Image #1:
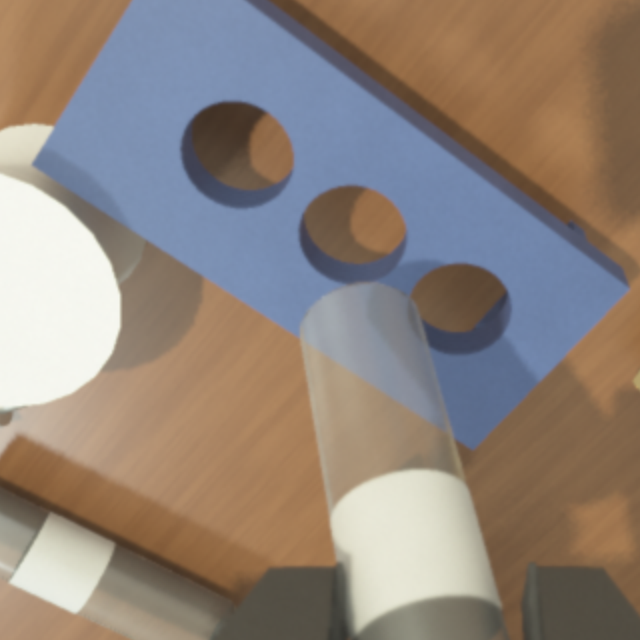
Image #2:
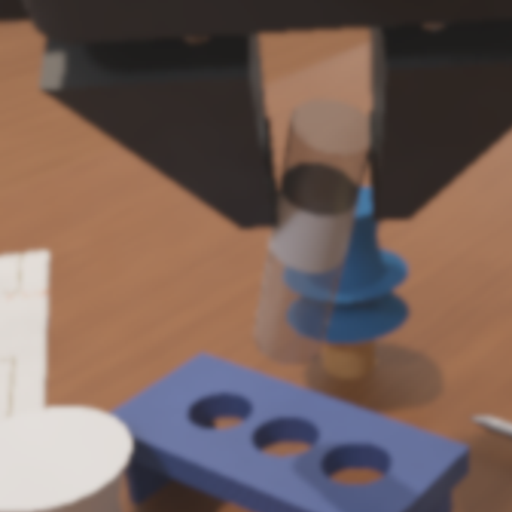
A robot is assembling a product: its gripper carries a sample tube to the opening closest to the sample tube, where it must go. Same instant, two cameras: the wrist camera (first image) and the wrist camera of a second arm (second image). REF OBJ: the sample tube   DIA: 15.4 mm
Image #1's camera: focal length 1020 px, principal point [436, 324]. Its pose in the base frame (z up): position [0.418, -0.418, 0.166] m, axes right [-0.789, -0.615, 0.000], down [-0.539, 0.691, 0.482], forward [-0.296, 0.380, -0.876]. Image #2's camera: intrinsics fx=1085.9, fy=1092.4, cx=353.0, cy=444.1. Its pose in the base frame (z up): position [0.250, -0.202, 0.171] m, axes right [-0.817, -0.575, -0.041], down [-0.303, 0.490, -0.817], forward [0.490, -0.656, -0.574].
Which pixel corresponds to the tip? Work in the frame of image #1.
[358, 321]
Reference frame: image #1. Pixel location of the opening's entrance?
[352, 236]
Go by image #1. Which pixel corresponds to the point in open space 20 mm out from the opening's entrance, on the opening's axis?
[342, 297]
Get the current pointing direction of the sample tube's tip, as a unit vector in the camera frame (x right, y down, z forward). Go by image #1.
[-0.21, -0.72, 0.66]
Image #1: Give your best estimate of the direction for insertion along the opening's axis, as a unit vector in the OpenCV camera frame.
[0.00, -0.48, 0.88]
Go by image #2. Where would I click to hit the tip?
[288, 341]
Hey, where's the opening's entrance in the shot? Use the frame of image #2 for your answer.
[285, 435]
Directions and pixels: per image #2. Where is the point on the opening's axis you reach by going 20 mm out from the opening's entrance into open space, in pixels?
[278, 362]
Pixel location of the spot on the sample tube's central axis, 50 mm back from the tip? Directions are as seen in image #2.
[325, 161]
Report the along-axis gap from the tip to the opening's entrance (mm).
26 mm
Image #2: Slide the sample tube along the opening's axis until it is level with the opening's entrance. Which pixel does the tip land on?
[296, 436]
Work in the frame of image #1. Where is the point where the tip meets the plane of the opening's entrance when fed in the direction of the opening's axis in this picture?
[370, 239]
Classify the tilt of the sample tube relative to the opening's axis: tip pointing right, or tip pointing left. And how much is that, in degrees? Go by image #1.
left, 15 degrees
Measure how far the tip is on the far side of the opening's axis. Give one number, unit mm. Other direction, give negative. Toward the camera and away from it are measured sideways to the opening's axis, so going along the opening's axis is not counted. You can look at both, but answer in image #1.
0
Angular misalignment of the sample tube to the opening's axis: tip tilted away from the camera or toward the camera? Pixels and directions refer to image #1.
toward
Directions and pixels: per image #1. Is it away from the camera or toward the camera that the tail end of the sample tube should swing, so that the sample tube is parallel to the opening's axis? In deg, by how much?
toward, 16 degrees
